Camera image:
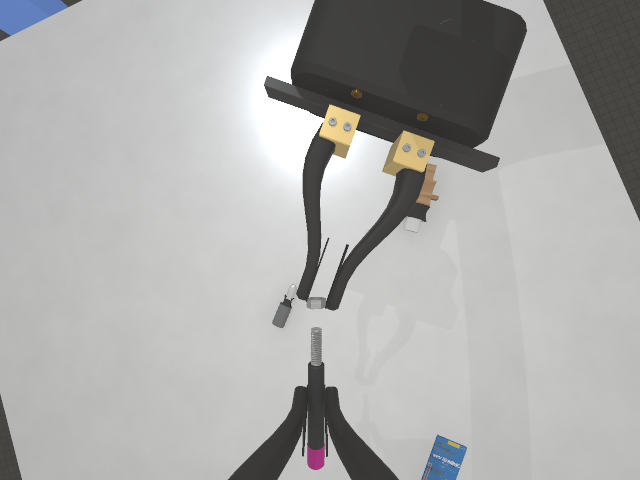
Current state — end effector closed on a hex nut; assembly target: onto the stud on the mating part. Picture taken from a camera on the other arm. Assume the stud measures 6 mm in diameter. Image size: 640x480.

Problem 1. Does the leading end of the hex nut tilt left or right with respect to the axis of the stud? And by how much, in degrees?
1° right
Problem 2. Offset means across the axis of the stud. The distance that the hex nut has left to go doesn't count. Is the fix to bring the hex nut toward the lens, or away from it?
Toward the lens, 8 mm.
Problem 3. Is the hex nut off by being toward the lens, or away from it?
Away from the lens, 8 mm.
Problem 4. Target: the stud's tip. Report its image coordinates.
(316,328)
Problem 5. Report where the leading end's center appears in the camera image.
(316,307)
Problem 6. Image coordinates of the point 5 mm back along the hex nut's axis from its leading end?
(316,298)
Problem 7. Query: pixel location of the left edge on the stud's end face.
(310,328)
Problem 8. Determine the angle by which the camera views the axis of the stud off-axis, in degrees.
71
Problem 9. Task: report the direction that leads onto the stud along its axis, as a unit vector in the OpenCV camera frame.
[0.00, 1.00, 0.00]
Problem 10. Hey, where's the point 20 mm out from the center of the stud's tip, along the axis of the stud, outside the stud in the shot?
(316,291)
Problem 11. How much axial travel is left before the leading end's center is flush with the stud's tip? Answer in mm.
9 mm
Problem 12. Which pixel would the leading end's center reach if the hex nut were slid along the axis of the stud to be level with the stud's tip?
(316,323)
